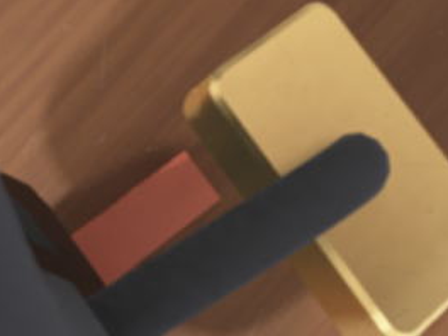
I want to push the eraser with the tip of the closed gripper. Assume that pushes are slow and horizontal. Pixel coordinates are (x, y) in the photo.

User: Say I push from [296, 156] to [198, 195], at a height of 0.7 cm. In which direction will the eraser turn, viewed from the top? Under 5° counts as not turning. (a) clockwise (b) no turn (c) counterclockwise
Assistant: b
